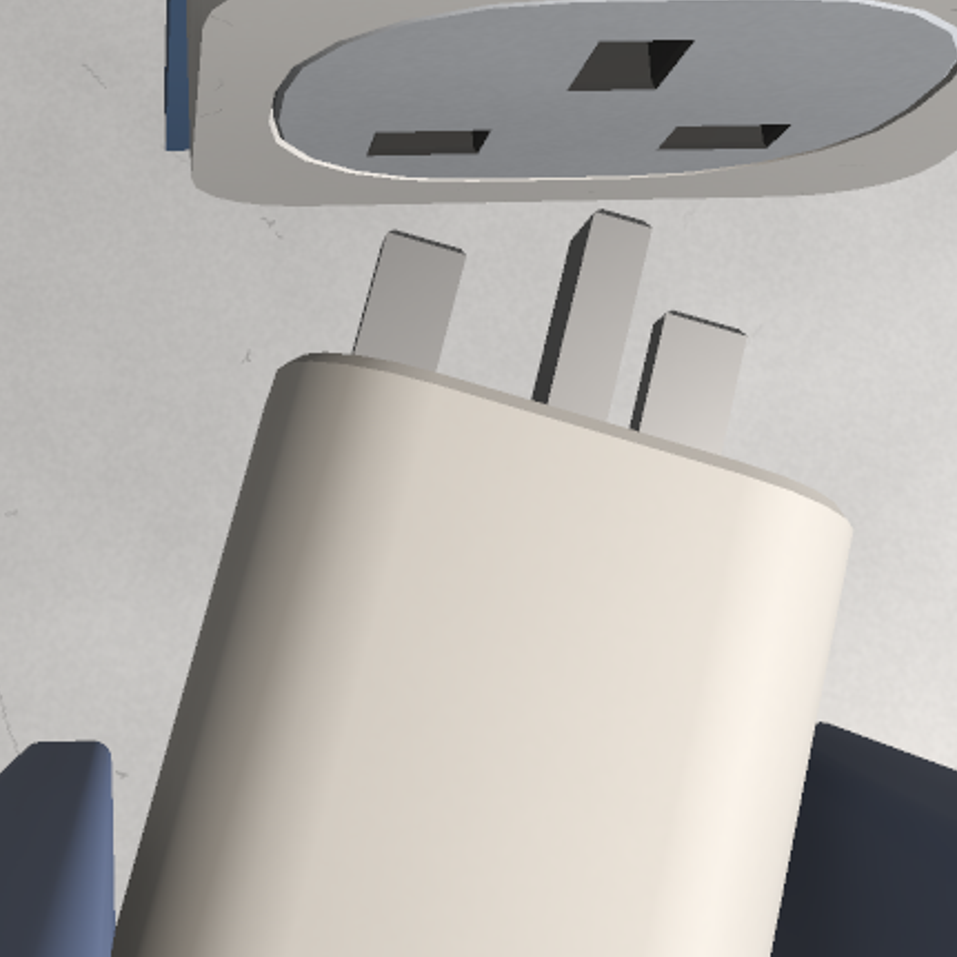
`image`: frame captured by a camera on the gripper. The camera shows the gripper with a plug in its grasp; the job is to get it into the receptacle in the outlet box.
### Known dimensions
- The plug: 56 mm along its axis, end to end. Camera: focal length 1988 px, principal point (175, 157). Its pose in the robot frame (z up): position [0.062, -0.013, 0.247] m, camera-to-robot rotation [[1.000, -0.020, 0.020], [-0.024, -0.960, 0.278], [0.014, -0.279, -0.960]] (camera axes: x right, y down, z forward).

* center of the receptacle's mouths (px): (603, 101)
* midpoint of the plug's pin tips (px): (588, 254)
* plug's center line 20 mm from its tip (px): (523, 519)
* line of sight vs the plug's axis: 73°
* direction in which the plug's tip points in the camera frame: [0.28, -0.92, 0.28]
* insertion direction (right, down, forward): [-0.02, -0.96, 0.28]
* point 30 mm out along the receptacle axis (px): (642, 538)
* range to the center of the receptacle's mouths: 14.2 cm
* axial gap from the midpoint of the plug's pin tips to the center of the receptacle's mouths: 8.7 mm
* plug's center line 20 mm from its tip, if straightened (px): (611, 531)
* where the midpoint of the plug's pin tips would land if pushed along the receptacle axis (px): (578, 140)

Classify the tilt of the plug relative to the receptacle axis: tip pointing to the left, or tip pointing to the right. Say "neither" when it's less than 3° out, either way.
right

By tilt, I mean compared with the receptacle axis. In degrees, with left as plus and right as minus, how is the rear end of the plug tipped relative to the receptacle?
+17°

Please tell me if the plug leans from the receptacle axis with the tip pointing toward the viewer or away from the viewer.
away

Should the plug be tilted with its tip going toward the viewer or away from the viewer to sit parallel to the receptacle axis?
toward

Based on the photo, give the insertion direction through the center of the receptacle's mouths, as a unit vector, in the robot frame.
[0.00, 1.00, 0.00]

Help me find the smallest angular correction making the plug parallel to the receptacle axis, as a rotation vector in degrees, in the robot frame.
[1, 0, 18]

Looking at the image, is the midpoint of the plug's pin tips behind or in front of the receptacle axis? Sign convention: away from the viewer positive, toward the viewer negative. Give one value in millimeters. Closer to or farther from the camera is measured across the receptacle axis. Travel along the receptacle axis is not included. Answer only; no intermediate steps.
+9.2

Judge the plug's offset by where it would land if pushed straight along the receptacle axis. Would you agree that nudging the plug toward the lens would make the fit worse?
No

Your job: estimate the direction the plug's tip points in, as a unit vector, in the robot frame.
[0.31, 0.95, -0.01]
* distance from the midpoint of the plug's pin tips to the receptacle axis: 9.4 mm
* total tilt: 18°
